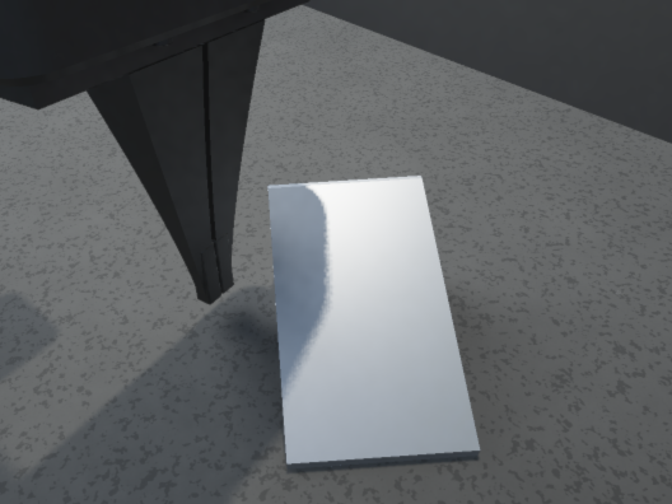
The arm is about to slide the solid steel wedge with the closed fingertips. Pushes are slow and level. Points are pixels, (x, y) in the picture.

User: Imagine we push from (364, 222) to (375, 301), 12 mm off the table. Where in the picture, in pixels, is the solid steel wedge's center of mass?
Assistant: (354, 295)

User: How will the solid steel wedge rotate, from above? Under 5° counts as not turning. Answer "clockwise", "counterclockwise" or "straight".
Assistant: clockwise
